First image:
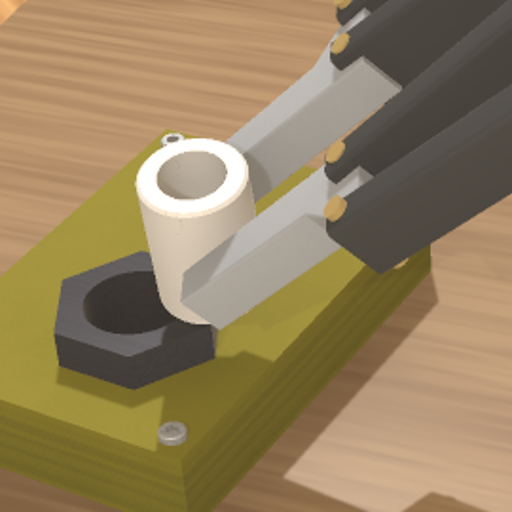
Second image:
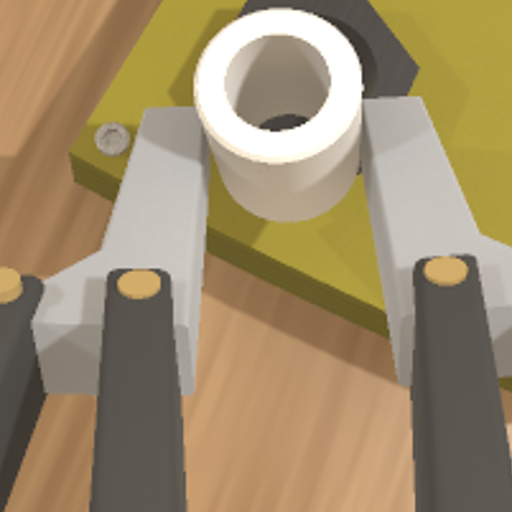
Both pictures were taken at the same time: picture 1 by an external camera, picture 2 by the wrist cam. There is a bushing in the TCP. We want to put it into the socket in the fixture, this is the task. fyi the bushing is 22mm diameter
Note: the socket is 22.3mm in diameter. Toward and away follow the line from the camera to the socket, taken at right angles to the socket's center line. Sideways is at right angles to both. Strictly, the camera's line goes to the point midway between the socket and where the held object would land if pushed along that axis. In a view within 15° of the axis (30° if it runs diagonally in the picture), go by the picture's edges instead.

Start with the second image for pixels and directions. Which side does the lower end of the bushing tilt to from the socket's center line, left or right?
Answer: Right

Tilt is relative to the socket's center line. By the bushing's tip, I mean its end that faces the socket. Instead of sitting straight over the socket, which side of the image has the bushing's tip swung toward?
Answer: Right

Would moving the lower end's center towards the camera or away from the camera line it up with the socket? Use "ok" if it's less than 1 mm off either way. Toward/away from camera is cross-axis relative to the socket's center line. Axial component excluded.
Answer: Away
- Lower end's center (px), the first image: [212, 284]
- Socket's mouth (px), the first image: [135, 302]
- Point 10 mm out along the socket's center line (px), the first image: [129, 262]
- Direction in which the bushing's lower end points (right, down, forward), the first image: [0.10, 0.66, 0.75]
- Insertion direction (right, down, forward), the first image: [0.07, 0.78, 0.62]
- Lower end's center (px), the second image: [288, 155]
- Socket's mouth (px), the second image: [314, 72]
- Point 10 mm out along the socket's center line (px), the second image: [323, 49]
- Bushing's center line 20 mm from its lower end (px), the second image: [281, 110]
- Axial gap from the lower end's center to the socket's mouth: 8 mm
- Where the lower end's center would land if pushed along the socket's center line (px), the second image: [281, 169]
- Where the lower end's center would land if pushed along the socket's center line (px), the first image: [216, 317]

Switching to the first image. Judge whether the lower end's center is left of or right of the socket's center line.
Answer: Right

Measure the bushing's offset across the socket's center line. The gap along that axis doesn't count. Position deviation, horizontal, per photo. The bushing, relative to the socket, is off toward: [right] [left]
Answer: Right
